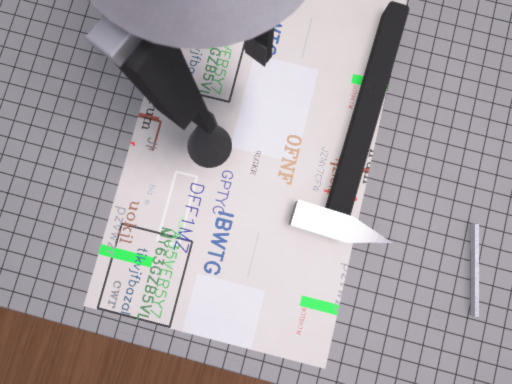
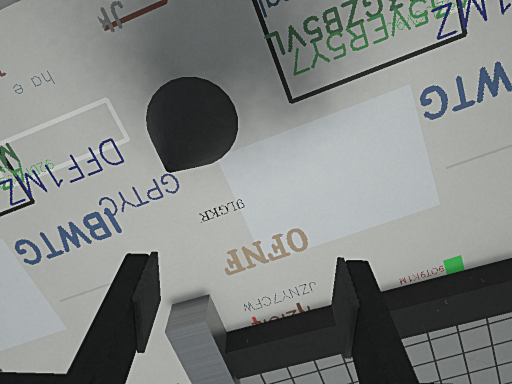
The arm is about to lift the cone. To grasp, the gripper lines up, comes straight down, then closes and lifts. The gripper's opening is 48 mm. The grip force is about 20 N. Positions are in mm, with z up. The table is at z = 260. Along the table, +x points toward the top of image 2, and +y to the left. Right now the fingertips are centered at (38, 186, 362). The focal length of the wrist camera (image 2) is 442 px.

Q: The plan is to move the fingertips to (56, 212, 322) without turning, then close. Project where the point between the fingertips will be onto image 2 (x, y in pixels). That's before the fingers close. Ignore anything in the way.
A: (172, 166)

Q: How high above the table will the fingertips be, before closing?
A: 62 mm

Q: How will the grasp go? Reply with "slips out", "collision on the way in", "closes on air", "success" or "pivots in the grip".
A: closes on air

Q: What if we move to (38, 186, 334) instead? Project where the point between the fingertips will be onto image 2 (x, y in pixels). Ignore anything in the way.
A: (247, 229)

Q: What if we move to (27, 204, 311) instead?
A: (202, 224)

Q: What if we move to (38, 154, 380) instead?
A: (380, 324)

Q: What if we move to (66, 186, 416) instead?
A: (237, 343)

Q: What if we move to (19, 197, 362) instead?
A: (210, 332)

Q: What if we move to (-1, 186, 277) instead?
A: (251, 242)
